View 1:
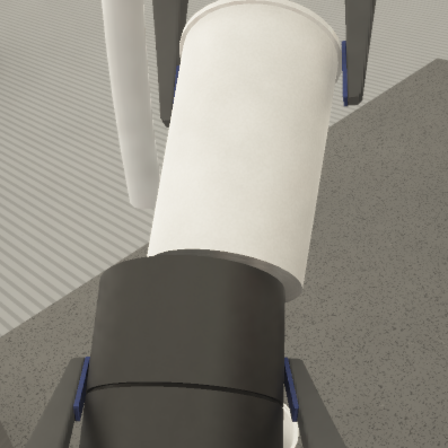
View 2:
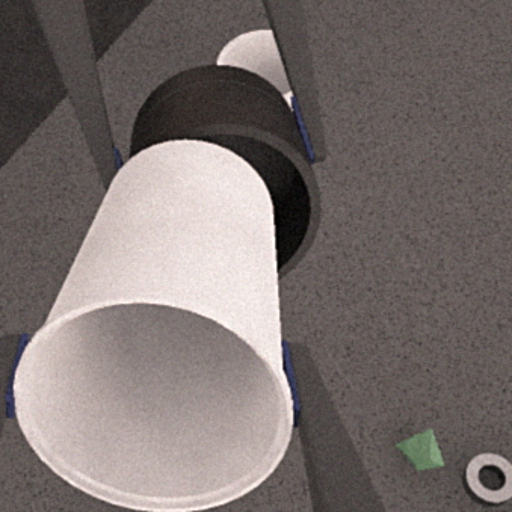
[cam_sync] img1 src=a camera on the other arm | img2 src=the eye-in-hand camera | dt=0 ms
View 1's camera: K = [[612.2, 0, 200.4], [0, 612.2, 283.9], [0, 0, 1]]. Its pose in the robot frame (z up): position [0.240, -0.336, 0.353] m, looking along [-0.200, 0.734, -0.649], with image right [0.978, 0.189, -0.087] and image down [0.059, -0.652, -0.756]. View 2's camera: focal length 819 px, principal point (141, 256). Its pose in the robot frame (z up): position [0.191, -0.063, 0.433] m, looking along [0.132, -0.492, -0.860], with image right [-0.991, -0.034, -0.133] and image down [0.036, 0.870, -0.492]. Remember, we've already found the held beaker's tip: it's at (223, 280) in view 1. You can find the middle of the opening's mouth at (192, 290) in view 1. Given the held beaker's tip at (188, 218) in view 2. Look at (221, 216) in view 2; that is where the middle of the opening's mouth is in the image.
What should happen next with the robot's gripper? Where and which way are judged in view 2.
Swing the held beaker's back end 6° right, pivoting on its tip. Move the held beaker 10.0 mm right and 1.8 mm to the far side. Then push it straight in.
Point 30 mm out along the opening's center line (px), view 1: (198, 206)
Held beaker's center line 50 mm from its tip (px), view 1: (246, 143)
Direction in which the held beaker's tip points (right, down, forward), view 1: [-0.17, 0.94, -0.31]
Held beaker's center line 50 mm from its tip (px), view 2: (169, 315)
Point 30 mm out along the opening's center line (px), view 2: (227, 269)
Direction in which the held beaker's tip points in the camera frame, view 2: [0.14, -0.52, 0.84]
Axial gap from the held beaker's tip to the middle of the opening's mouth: 2.9 mm
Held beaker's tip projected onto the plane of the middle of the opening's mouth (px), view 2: (188, 213)
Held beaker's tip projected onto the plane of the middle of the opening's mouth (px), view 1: (222, 289)
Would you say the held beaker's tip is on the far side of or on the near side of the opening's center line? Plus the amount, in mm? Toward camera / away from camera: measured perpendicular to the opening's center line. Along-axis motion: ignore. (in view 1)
Near side, 3.5 mm
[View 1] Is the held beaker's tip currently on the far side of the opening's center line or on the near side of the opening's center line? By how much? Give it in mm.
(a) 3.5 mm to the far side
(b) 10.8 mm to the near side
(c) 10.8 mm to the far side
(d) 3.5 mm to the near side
d
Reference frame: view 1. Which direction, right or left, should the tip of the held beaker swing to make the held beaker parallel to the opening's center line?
Right
